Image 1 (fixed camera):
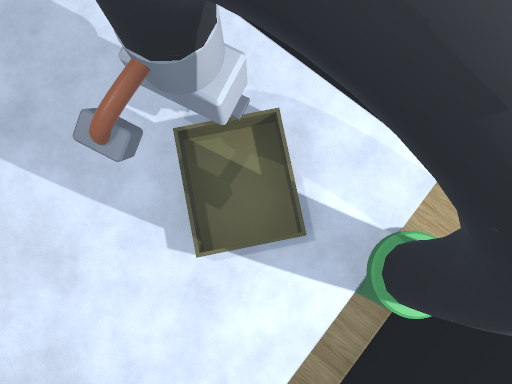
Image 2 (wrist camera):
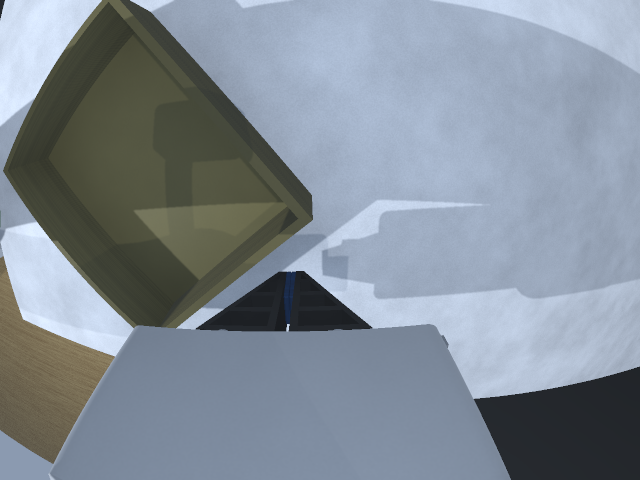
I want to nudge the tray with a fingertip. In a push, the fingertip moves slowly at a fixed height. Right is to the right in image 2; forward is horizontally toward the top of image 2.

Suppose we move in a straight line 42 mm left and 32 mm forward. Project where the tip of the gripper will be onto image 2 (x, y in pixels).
[200, 225]

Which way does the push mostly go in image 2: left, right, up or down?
left

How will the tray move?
It slides along with almost no turn.
